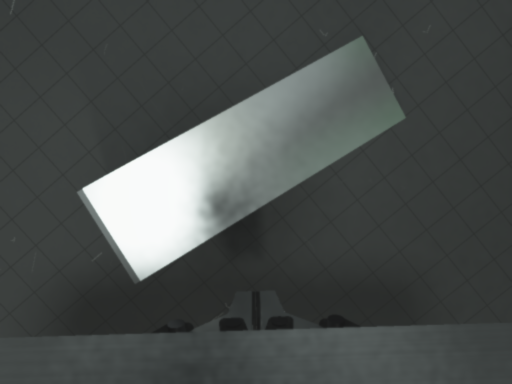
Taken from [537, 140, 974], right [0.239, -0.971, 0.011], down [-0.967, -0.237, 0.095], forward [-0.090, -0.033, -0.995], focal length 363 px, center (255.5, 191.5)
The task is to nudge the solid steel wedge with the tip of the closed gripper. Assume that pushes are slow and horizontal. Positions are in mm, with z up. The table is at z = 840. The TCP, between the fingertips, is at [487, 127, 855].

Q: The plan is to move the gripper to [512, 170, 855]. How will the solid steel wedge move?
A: It slides, and turns clockwise by about 25° (seen from above).

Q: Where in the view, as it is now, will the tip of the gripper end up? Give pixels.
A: [145, 209]

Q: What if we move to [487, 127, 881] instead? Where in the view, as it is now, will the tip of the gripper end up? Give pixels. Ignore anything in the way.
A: [257, 351]

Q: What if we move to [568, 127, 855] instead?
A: [316, 74]

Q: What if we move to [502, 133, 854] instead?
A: [247, 263]
